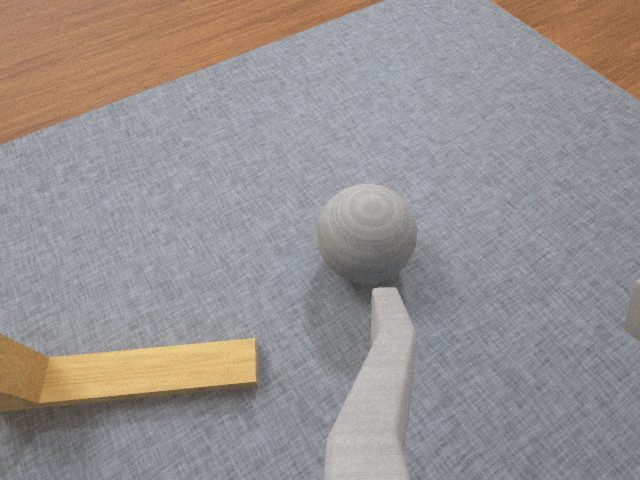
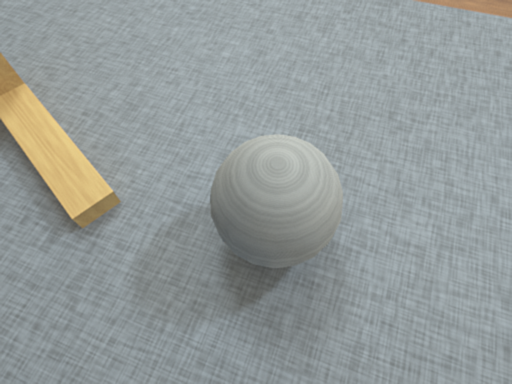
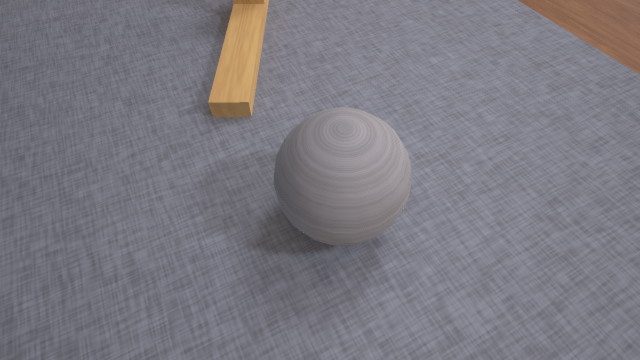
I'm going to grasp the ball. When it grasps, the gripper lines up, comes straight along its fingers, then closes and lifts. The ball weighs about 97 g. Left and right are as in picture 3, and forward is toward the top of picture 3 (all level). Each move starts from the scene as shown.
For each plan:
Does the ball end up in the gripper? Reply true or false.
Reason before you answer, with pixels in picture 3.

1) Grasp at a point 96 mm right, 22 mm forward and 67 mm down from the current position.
Open fingertips: [333, 195] and [338, 57]
Their height above the table: 76 mm
Way in: clear.
Between the pads: nothing. They close 4 mm short of it.
Answer: false

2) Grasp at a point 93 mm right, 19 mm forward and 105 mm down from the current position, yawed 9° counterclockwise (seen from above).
Open fingertips: [318, 121] and [338, 253]
Their height above the table: 39 mm
Way in: clear.
The fingers overlap it by 24 mm from their tips.
Width at the pads: 63 mm
Once gripped, the pads press on it about 15° from head-on.
Weight: about 97 g
Center of mass: [341, 176]
The pads can hold that.
Answer: true
